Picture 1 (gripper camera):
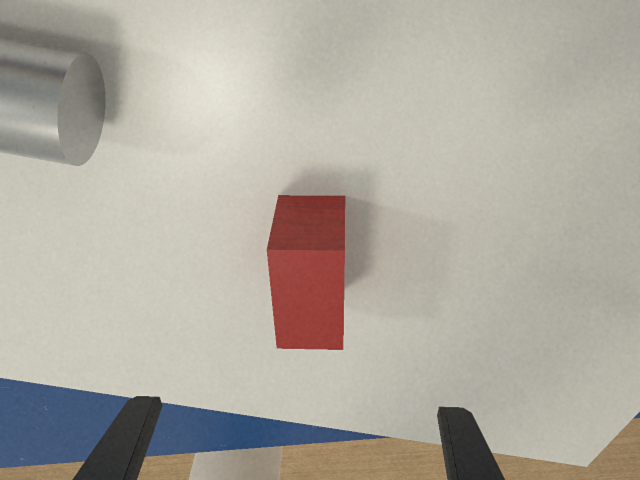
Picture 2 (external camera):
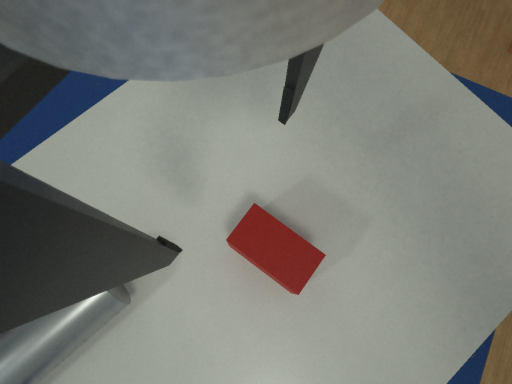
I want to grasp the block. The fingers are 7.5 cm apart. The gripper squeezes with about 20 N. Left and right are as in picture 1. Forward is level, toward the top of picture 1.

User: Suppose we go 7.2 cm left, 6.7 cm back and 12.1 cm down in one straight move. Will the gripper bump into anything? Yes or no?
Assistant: Yes
